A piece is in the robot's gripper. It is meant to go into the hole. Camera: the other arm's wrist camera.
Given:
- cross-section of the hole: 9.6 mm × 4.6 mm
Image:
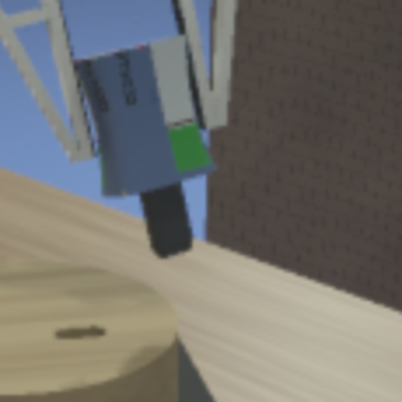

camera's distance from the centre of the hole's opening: 29.8 cm
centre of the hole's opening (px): (80, 332)
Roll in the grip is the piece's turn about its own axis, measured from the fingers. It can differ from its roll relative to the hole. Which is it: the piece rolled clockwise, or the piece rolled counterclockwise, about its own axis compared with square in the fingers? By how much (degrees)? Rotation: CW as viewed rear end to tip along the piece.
Can't tell exactly from this view: probably between 20.0° clockwise and 16.0° counterclockwise. A closer look or another angle would help.
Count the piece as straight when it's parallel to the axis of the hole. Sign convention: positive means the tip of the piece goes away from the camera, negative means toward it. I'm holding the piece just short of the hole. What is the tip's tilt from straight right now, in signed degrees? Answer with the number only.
-12.1
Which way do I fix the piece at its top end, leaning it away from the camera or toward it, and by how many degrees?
Toward the camera, 12.1°
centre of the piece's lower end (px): (175, 254)
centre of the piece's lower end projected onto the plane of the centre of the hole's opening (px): (174, 305)
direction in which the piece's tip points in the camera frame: [0.22, 0.92, 0.33]
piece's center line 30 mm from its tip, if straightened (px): (177, 94)
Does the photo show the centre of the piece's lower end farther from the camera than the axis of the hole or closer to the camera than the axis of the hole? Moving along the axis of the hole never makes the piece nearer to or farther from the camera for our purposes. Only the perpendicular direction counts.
farther
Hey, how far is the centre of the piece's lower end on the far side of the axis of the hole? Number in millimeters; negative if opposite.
12.8
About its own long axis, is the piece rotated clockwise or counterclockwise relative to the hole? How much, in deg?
Can't tell exactly from this view: probably between 17.0° clockwise and 19.0° counterclockwise. A closer look or another angle would help.
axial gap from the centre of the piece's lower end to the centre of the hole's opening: 10.3 mm
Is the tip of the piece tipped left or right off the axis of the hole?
right
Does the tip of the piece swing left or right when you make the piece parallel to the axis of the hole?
left
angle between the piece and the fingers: 0.0°
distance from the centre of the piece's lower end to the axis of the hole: 21.7 mm
